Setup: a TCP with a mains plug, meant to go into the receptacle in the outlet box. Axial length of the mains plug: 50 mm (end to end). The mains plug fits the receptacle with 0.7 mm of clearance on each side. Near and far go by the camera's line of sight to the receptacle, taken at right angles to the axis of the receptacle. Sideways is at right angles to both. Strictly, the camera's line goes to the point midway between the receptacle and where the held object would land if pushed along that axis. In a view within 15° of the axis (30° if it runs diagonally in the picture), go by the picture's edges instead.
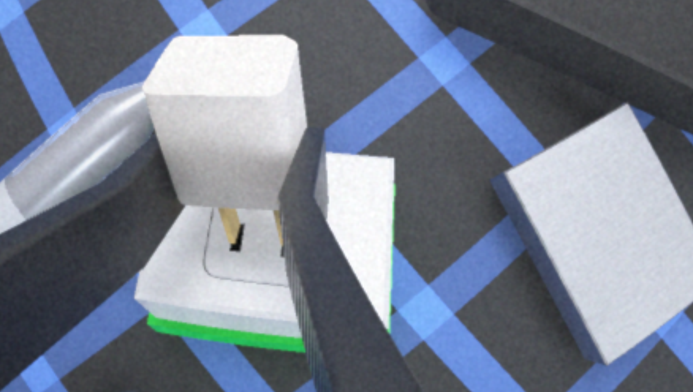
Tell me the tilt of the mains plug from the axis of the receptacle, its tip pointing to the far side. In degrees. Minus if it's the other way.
-20
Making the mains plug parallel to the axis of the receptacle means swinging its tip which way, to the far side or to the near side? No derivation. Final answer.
far side
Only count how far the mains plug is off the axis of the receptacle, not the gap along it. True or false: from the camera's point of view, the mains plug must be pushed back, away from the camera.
True
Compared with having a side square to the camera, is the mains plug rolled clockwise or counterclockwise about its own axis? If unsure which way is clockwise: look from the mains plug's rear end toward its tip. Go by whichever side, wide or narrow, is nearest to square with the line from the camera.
clockwise
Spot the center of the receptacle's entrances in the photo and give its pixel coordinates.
[262, 240]
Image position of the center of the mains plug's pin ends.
[260, 235]
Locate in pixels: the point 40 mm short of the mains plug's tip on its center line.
[228, 100]
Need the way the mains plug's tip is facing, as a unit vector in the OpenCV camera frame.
[0.00, 0.85, 0.53]
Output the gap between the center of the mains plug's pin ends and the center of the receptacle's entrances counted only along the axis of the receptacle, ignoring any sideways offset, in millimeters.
5.4 mm
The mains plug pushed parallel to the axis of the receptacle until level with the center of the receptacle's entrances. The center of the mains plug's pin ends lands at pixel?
[262, 243]
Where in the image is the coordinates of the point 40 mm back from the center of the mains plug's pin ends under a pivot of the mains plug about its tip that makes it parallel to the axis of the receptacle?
[239, 156]
